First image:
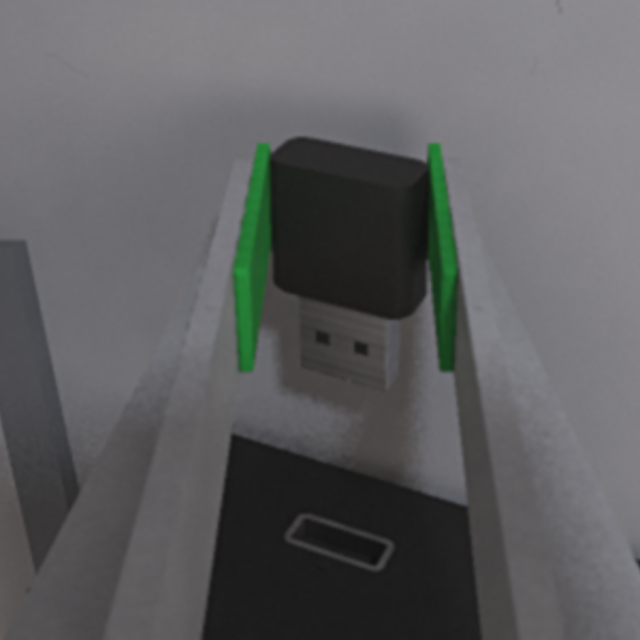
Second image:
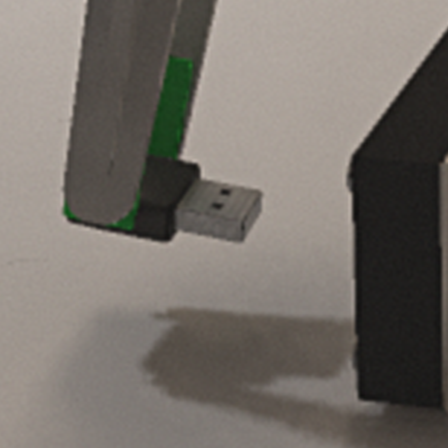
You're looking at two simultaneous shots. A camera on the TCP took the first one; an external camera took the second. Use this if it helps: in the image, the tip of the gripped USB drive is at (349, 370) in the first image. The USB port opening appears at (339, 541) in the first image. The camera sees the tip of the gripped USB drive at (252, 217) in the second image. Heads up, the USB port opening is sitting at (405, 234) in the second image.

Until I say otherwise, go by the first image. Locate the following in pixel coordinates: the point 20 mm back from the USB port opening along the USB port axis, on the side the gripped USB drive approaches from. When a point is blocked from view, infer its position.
(351, 413)
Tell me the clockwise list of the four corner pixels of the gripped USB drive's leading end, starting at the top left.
(315, 349), (400, 373), (385, 393), (299, 368)
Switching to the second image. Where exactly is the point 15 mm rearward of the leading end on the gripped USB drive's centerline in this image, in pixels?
(168, 200)
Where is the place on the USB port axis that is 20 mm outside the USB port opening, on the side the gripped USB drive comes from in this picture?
(291, 223)
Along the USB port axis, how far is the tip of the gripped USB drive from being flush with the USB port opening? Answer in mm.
27 mm
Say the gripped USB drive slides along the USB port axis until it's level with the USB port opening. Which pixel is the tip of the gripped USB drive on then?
(404, 231)
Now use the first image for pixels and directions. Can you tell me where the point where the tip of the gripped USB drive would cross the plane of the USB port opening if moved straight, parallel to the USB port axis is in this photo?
(333, 544)
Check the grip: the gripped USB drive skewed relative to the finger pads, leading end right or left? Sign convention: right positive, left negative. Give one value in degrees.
0
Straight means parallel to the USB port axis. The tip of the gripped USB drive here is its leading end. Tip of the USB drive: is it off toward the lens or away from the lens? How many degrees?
Away from the lens, 6°
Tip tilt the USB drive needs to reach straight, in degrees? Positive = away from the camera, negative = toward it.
-6°
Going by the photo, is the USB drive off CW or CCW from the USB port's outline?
It's off 3° CW.
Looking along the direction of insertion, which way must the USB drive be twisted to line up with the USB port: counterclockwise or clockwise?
counterclockwise
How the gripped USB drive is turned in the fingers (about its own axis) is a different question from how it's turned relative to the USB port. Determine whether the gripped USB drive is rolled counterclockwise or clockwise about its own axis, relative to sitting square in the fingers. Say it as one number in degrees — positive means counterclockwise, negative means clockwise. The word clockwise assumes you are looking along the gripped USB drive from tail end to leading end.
-25
